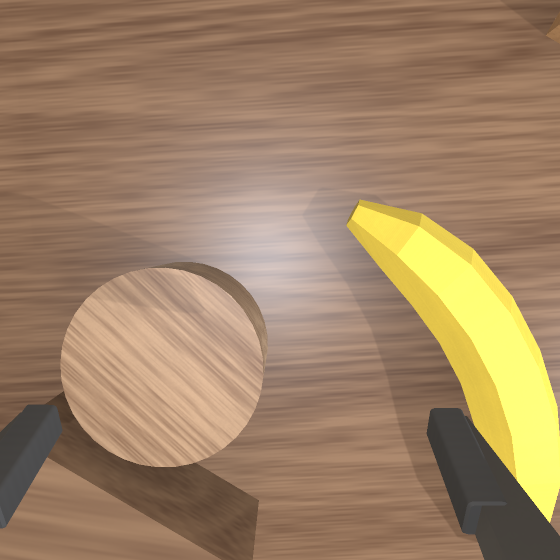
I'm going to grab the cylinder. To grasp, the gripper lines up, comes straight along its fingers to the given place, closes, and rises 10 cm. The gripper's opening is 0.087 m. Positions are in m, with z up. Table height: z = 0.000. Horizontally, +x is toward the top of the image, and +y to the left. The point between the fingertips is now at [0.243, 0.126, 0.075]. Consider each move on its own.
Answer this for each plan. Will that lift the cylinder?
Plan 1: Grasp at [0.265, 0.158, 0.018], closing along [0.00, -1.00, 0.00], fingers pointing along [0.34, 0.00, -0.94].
Yes
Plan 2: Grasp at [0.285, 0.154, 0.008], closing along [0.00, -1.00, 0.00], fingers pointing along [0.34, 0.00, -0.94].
No
